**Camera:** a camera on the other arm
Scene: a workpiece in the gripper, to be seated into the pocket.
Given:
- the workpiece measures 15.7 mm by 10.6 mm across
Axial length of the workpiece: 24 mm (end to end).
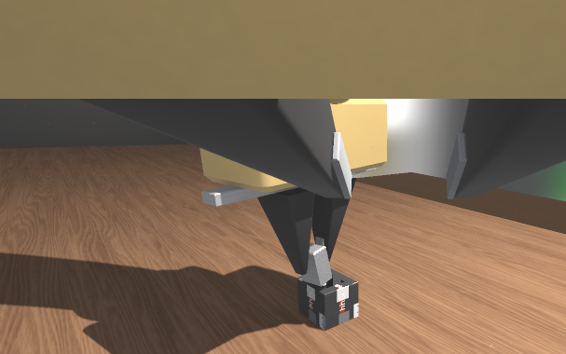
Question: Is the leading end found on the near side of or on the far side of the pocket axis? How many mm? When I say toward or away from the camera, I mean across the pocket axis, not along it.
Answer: near side, 8.8 mm
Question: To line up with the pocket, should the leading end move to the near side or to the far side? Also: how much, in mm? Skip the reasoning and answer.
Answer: far side, 8.8 mm
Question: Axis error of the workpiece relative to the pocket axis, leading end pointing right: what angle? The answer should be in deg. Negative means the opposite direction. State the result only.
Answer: 9
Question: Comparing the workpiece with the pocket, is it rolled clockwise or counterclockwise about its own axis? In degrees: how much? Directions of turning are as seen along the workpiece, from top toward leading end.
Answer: counterclockwise, 12°
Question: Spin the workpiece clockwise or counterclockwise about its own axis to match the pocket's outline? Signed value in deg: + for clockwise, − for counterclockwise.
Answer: 12
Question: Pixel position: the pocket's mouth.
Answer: [327, 280]
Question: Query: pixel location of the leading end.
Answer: [317, 280]
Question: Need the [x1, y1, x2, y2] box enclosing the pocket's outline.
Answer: [310, 272, 344, 287]
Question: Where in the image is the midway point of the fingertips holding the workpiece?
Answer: [313, 268]
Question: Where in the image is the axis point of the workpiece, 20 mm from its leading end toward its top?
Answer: [311, 252]
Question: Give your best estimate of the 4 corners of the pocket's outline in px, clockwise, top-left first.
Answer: [310, 278], [328, 272], [344, 281], [327, 287]
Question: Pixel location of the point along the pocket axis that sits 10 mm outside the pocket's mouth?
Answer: [327, 266]
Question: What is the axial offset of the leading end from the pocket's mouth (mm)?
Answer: 4.3 mm
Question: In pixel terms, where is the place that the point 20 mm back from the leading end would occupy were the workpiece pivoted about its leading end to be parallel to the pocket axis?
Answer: [316, 250]
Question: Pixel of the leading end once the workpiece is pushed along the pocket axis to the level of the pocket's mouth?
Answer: [318, 286]
